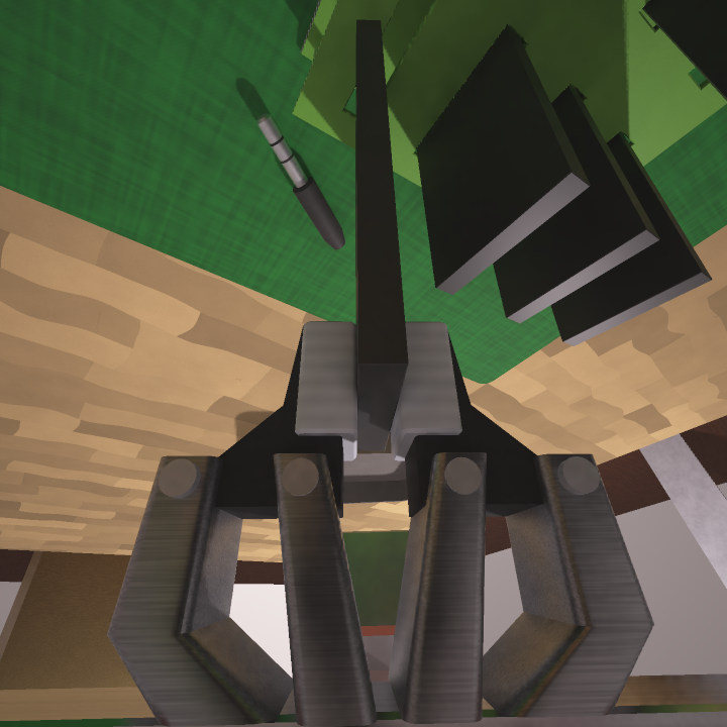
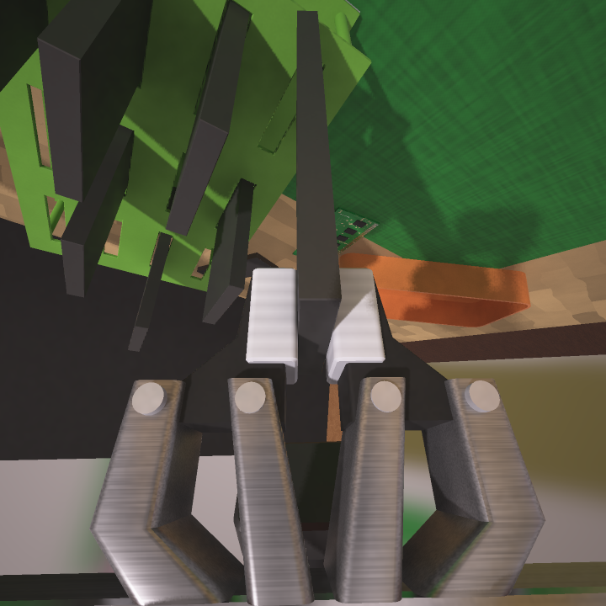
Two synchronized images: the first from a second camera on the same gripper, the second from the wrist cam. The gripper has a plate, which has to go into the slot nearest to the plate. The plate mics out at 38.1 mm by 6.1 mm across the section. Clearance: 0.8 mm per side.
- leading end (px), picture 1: [366, 102]
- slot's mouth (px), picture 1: [391, 50]
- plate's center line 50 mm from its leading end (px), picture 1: [369, 220]
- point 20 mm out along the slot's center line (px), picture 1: [395, 89]
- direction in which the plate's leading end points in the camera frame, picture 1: [-0.01, -0.87, 0.49]
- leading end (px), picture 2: [305, 81]
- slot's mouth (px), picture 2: [287, 110]
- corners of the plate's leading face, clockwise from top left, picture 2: [296, 10], [317, 10], [311, 133], [296, 133]
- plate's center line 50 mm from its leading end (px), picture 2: [308, 179]
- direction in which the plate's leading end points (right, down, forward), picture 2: [-0.01, -0.87, 0.49]
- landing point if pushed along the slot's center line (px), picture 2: [305, 77]
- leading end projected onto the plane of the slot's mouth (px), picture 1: [366, 97]
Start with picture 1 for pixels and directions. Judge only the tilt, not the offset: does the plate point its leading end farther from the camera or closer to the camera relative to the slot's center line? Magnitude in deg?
0 degrees
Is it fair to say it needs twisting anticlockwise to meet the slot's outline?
No
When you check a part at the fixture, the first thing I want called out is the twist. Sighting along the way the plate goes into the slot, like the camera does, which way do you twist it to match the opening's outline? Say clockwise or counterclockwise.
clockwise
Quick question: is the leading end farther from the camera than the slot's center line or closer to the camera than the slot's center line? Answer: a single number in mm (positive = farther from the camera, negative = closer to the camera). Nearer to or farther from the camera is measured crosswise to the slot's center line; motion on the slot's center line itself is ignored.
10.8
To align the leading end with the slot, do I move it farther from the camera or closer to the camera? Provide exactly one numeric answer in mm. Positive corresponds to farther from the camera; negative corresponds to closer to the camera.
-10.8
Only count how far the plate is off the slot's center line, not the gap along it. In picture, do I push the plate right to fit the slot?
Yes
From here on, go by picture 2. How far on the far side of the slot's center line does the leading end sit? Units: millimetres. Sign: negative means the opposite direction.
-11.7
